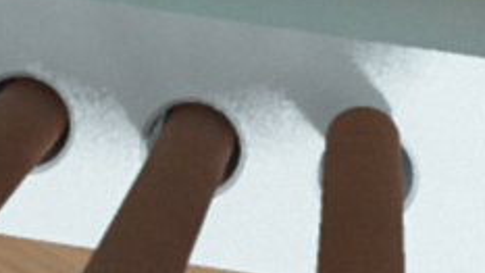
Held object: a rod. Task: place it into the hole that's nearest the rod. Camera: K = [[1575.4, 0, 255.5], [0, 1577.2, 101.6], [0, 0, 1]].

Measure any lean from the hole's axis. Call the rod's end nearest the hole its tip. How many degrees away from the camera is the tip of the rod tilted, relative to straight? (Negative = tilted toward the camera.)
-8°
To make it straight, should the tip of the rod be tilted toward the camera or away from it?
The tip should be tilted 8° away from the camera.
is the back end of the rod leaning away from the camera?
yes
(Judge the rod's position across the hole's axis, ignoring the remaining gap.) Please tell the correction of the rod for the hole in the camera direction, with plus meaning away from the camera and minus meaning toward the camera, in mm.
+4.6 mm
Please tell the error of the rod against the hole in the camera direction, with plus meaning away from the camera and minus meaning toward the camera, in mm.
-4.6 mm
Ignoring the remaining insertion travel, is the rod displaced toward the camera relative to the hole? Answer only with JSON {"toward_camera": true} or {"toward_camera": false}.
{"toward_camera": true}
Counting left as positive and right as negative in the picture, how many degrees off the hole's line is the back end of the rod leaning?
-2°
